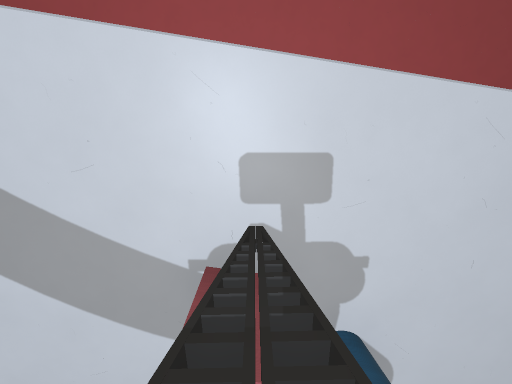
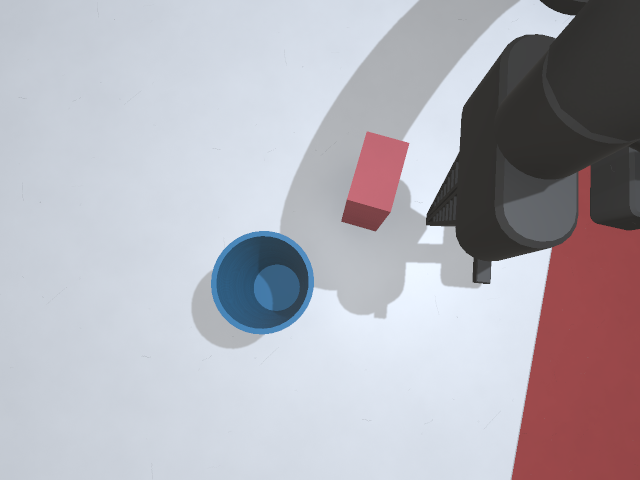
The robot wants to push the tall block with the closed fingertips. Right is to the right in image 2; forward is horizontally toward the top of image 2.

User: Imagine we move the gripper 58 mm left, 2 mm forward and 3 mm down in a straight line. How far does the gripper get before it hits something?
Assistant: About 33 mm
